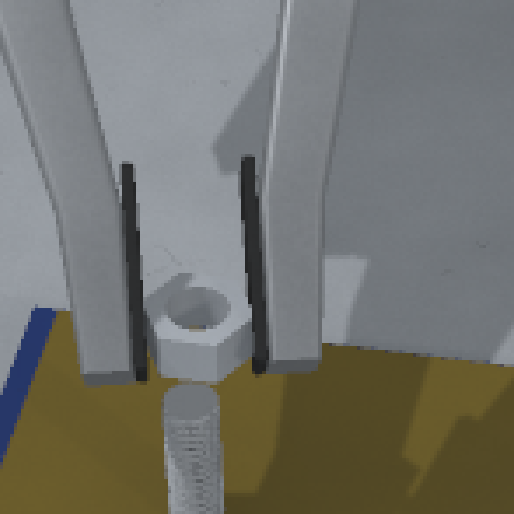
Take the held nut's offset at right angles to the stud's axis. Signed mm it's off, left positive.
-1.5 mm

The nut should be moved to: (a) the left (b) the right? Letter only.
a

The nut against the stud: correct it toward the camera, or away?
away
